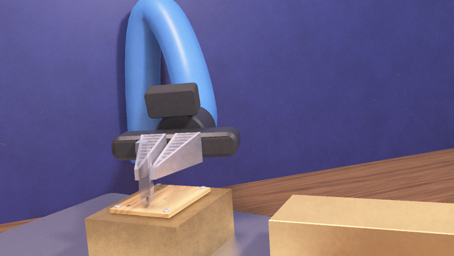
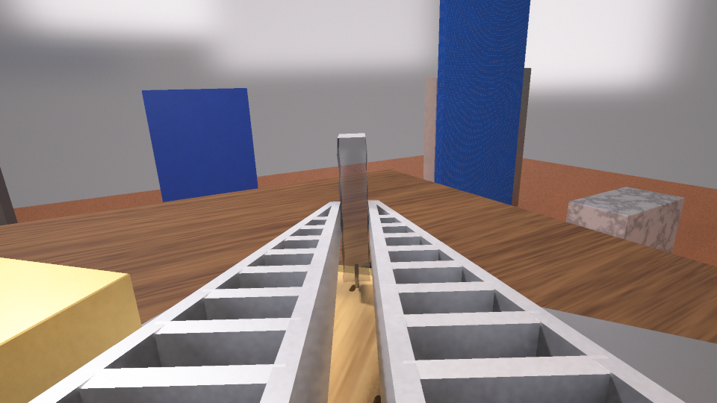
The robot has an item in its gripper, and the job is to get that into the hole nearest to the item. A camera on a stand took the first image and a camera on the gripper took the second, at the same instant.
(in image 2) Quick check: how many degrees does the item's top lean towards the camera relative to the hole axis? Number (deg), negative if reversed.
0
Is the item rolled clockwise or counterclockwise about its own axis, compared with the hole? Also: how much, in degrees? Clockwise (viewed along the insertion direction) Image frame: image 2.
Hard to tell from this view: probably between 7° clockwise and 30° counterclockwise. A closer look or another angle would help.
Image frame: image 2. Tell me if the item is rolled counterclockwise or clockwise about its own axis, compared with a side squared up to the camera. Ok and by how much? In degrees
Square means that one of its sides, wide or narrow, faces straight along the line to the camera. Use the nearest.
Can't tell exactly from this view: somewhere between 10° clockwise and 27° counterclockwise. A closer look or another angle would help.
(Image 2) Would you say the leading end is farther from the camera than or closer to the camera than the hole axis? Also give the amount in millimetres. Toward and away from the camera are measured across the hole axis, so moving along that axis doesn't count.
0 mm
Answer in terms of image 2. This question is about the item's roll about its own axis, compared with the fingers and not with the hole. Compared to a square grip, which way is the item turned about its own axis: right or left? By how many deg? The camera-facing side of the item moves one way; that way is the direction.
Hard to tell from this view: somewhere between 13° left and 24° right. A closer look or another angle would help.
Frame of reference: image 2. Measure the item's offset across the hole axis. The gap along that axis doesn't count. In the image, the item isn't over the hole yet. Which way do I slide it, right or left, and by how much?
Left, 2 mm
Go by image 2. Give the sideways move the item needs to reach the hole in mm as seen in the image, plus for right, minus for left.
-2 mm
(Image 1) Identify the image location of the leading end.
(148, 205)
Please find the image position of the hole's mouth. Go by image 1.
(150, 207)
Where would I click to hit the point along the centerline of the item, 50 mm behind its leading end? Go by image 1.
(143, 153)
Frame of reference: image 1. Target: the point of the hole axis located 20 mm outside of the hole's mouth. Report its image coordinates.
(148, 186)
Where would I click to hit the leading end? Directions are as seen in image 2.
(357, 285)
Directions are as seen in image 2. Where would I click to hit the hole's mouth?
(353, 288)
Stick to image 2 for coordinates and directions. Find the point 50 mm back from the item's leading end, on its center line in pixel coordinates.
(352, 165)
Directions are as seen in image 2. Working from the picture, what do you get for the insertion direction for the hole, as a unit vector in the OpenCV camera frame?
[0.03, 0.96, 0.29]
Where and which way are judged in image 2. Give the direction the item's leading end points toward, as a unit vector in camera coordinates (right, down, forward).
[0.03, 0.96, 0.29]
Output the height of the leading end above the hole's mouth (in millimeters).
1 mm
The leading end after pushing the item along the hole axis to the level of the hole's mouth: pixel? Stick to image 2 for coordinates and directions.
(357, 288)
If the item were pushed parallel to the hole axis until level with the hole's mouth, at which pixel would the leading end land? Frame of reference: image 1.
(148, 207)
